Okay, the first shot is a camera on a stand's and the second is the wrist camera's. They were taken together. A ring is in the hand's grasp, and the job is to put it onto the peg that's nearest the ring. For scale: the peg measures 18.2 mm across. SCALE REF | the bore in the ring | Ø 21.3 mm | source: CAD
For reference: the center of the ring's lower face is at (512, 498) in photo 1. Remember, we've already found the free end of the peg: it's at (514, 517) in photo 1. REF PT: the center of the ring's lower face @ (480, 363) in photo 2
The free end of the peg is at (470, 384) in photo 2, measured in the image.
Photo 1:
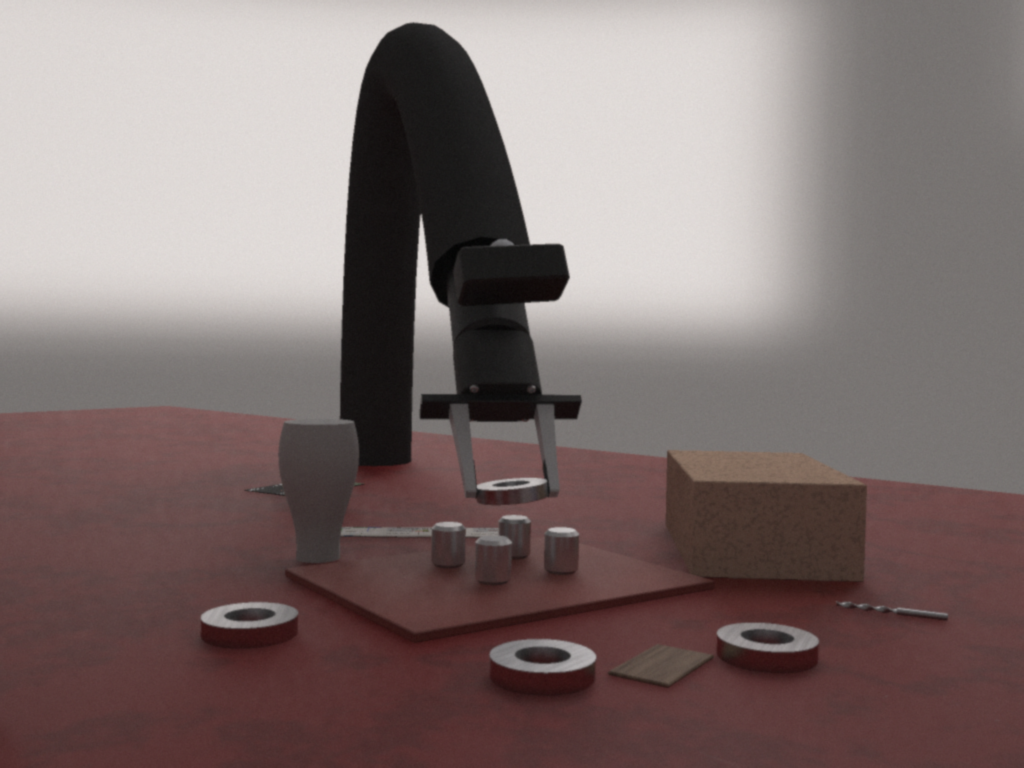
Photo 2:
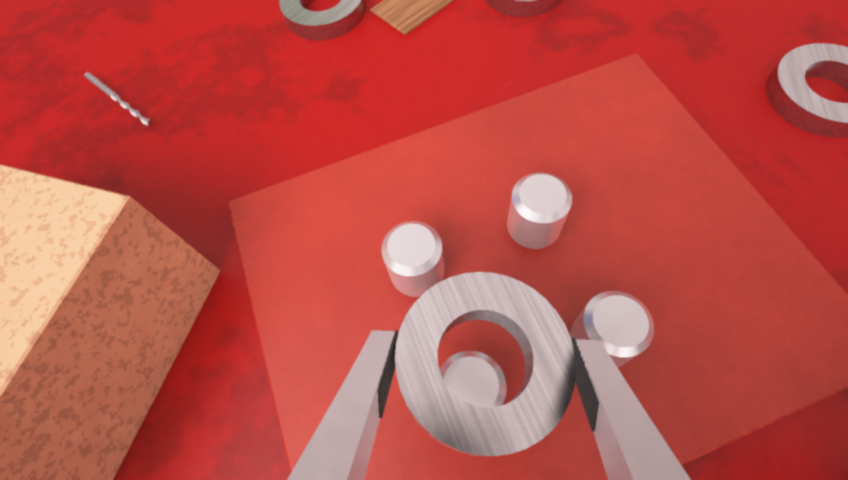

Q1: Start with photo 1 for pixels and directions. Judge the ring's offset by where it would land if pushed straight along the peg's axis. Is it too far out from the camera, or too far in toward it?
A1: Too far in toward the camera, 3 mm.

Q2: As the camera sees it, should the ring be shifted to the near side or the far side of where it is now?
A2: the far side
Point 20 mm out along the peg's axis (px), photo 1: (515, 481)
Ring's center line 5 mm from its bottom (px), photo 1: (511, 489)
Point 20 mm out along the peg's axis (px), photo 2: (472, 369)
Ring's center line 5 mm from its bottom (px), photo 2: (483, 359)
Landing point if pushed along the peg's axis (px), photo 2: (479, 372)
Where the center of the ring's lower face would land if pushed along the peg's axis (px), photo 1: (512, 518)

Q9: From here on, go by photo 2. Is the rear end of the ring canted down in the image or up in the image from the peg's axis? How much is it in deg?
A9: 1° down
